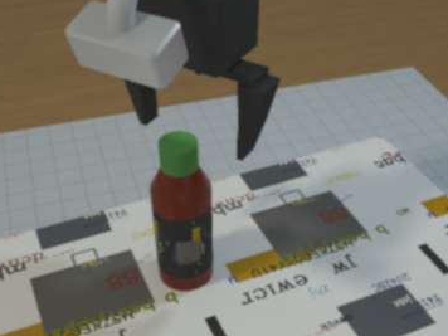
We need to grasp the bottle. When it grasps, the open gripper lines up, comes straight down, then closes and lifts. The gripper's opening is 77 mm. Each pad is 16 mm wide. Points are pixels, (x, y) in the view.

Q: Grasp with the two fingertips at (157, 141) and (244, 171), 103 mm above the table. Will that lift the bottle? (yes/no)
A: no
